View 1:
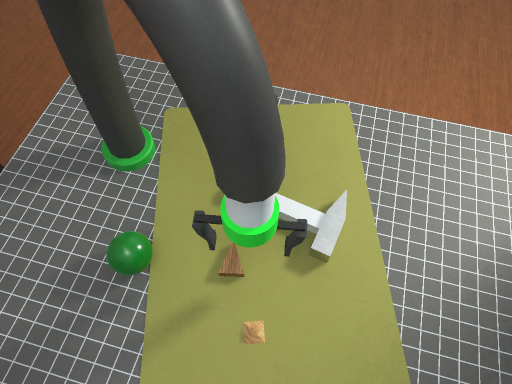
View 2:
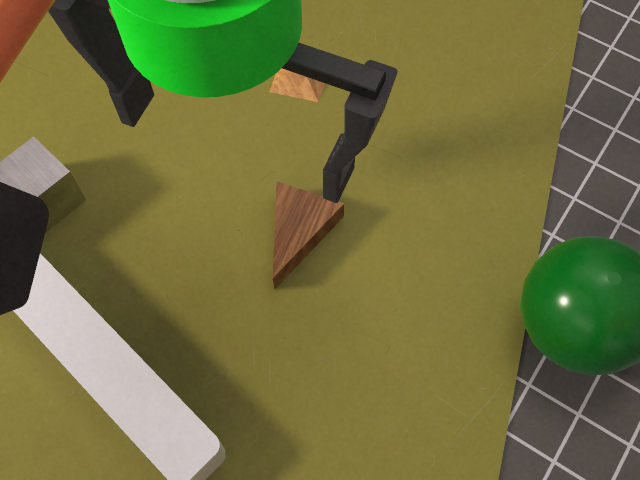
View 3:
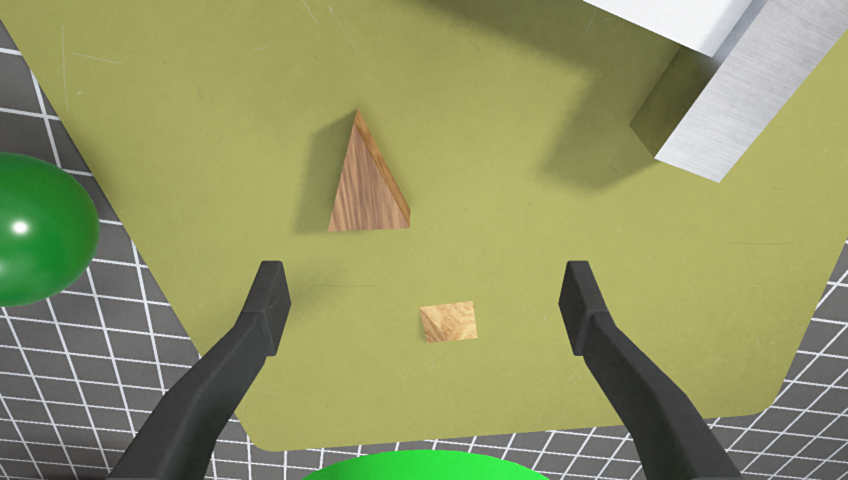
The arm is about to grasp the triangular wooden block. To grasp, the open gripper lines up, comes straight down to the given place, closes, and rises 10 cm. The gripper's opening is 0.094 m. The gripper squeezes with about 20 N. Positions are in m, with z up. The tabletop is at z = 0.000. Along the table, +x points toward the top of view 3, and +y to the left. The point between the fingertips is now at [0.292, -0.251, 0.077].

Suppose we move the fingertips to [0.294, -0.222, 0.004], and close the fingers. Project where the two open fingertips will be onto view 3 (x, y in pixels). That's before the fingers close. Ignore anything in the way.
[256, 172] and [463, 172]

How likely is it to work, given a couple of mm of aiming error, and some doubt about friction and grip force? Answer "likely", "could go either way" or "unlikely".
likely
